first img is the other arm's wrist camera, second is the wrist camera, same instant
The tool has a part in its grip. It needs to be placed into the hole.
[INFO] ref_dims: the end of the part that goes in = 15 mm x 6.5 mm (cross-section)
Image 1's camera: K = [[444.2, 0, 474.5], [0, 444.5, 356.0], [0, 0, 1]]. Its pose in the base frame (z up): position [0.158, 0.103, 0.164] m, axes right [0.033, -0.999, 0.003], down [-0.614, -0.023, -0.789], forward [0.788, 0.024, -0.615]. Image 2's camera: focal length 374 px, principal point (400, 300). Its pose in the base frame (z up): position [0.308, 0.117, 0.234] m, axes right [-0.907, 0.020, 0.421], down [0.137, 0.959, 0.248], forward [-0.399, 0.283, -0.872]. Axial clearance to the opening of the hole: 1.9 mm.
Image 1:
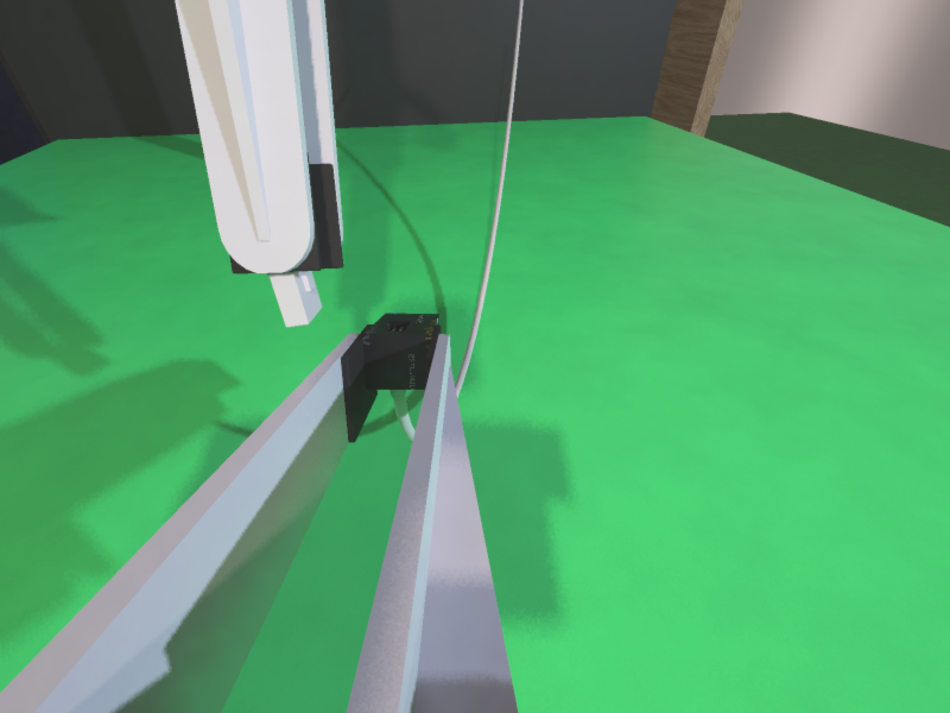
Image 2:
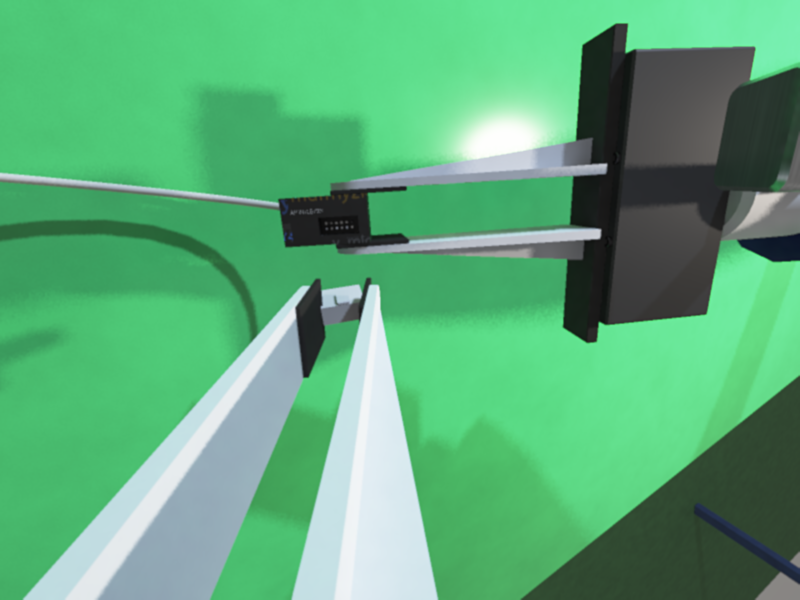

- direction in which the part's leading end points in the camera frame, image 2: [-0.22, -0.40, 0.89]
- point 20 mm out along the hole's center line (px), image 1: (393, 257)
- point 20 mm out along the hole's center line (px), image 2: (331, 231)
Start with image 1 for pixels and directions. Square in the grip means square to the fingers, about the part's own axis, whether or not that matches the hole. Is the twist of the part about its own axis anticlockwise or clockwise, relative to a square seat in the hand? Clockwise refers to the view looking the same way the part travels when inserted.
anticlockwise
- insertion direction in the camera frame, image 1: [-0.02, 0.96, 0.26]
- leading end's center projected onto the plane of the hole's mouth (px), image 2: (342, 293)
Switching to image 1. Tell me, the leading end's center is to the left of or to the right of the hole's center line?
left
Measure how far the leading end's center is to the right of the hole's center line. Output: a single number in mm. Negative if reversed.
-26.0
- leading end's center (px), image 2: (341, 294)
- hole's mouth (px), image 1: (396, 325)
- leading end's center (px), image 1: (305, 317)
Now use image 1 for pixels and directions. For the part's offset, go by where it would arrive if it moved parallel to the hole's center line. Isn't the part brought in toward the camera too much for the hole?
No
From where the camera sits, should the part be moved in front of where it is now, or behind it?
in front
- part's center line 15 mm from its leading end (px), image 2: (344, 310)
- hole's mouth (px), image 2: (338, 225)
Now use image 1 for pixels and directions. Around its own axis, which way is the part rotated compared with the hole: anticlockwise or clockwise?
anticlockwise
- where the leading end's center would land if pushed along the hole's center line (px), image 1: (305, 323)
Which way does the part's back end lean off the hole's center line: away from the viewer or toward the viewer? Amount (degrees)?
toward, 7°
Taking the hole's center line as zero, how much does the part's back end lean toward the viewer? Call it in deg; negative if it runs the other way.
7
